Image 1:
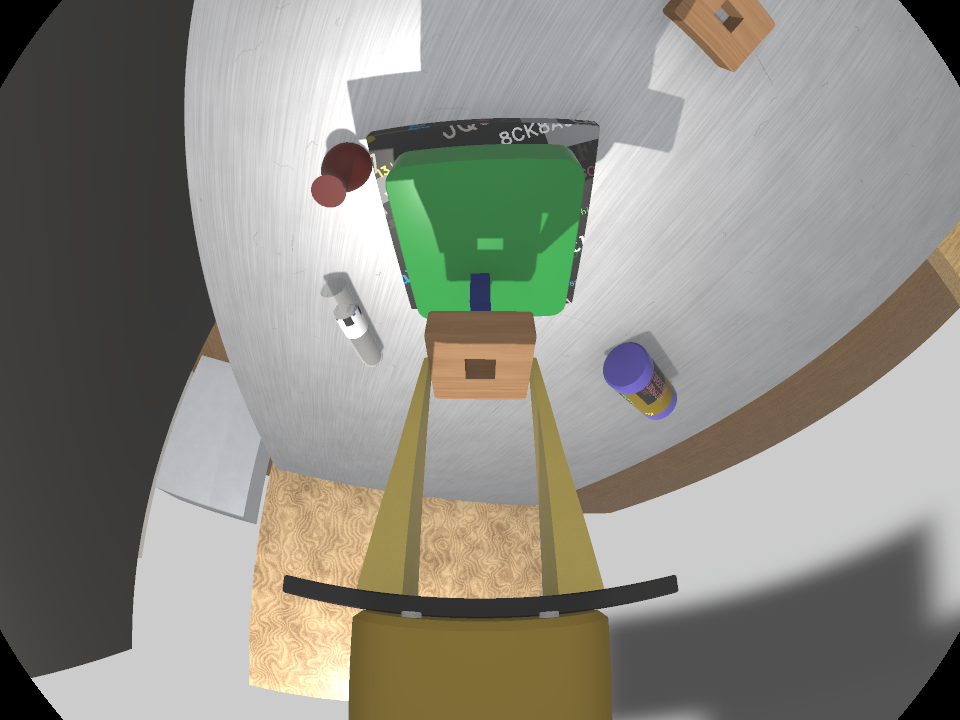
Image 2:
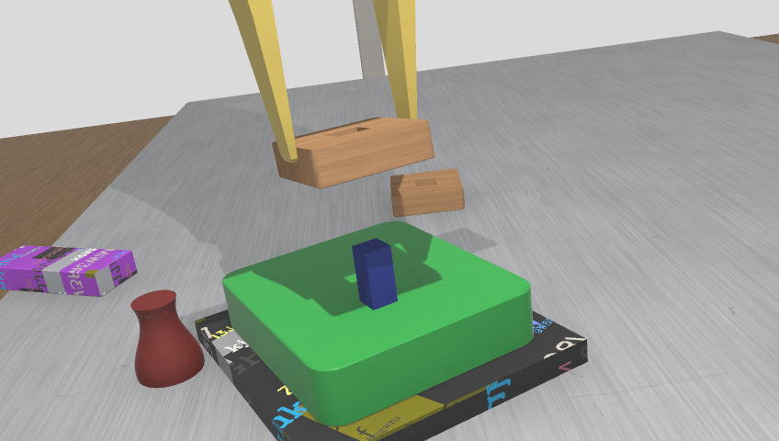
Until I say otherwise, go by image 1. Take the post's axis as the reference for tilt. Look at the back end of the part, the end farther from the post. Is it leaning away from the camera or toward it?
Toward it

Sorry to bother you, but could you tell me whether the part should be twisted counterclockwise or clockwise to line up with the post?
Counterclockwise

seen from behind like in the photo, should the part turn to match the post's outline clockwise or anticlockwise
anticlockwise

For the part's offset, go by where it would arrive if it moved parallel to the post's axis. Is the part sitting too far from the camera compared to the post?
No
